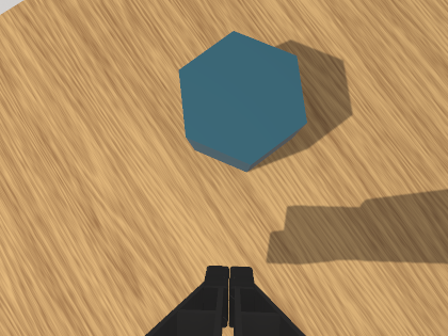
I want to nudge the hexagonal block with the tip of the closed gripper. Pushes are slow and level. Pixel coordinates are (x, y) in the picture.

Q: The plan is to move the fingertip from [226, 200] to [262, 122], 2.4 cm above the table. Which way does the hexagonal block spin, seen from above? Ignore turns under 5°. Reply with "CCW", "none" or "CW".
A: CCW
